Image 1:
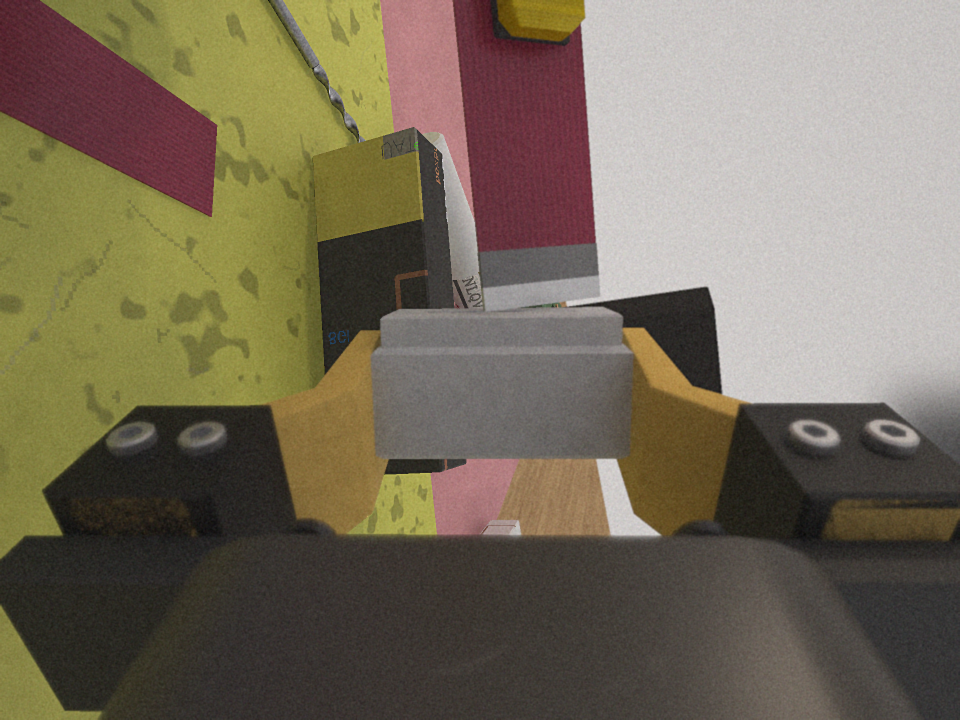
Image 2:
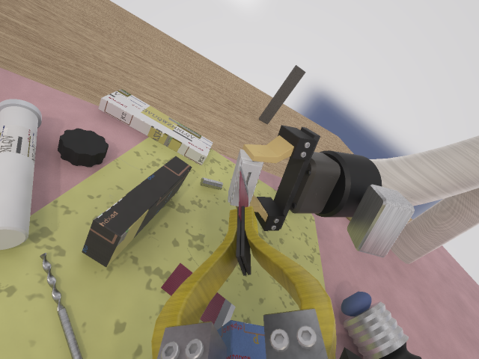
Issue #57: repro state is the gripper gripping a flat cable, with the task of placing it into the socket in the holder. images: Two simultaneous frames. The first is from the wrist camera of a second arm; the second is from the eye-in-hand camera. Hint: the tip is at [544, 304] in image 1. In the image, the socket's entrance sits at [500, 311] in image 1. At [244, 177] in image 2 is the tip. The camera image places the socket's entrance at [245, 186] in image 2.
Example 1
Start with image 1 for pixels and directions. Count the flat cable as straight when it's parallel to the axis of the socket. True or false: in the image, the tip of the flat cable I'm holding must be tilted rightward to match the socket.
False
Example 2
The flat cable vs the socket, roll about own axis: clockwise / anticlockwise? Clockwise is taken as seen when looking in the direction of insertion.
Anticlockwise
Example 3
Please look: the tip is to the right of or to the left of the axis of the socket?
Right
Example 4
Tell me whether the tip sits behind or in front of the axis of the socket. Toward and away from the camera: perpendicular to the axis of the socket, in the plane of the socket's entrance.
Behind
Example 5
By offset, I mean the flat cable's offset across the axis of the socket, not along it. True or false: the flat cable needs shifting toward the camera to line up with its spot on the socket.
True
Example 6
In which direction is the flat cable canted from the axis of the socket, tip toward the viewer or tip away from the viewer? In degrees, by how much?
Toward, 1 degree
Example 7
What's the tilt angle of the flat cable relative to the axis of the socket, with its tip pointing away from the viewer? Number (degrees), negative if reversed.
-1
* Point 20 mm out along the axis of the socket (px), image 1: [499, 192]
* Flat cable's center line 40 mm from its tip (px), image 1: [524, 67]
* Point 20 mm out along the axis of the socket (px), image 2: [247, 200]
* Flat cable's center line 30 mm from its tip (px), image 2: [244, 202]
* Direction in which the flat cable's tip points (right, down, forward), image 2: [0.00, -0.51, 0.86]
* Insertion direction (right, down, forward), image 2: [-0.05, -0.44, 0.89]
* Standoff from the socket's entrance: 1.0 mm
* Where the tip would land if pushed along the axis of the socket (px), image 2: [244, 177]
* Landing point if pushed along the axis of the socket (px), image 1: [544, 309]
